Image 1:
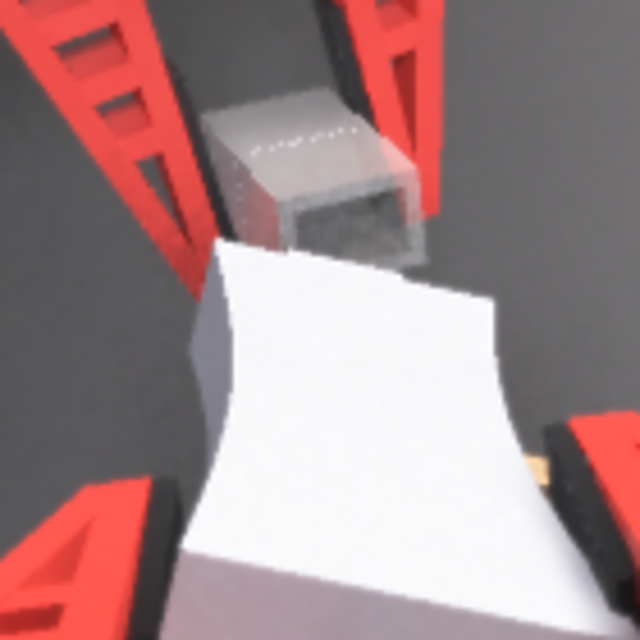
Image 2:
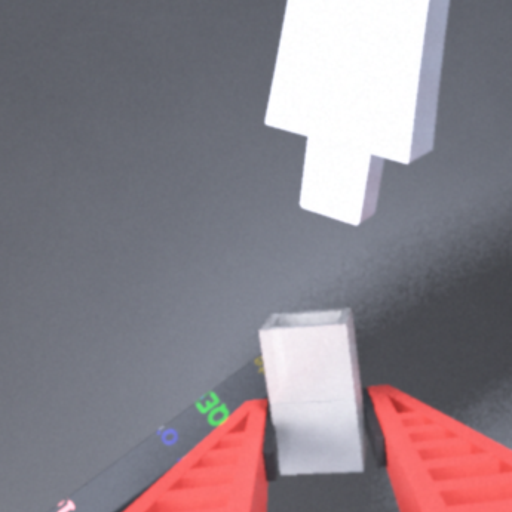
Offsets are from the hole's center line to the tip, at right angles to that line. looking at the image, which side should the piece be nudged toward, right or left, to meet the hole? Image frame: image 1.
right

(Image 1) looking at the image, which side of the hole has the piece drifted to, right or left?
left

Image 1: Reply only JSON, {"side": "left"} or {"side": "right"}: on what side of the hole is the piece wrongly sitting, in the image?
{"side": "left"}

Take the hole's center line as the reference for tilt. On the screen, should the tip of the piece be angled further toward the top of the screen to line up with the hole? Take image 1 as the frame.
Yes

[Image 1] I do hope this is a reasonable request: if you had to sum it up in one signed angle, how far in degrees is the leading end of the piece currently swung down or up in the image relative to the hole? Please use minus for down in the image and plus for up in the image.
-11°

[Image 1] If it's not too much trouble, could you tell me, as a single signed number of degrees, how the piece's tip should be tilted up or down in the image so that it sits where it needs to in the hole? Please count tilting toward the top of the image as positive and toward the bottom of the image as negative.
+11°

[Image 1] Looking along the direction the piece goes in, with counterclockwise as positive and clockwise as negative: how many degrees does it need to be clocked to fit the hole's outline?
21°

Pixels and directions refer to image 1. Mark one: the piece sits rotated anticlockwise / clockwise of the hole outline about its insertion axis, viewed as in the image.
clockwise

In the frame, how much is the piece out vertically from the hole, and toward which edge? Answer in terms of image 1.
2.1 mm, toward the top edge

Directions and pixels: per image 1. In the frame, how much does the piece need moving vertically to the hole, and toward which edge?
2.1 mm, toward the bottom edge

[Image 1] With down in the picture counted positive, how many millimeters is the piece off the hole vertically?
-2.1 mm

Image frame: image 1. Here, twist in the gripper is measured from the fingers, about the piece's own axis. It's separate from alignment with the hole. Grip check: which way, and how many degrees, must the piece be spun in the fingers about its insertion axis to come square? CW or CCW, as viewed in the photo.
CCW 21°

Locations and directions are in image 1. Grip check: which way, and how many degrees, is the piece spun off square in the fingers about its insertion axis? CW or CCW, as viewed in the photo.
CW 21°

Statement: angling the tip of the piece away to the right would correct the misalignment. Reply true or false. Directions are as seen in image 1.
false

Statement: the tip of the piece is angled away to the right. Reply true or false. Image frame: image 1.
true

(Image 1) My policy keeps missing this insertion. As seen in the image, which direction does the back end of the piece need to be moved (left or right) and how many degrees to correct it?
Right, 17 degrees
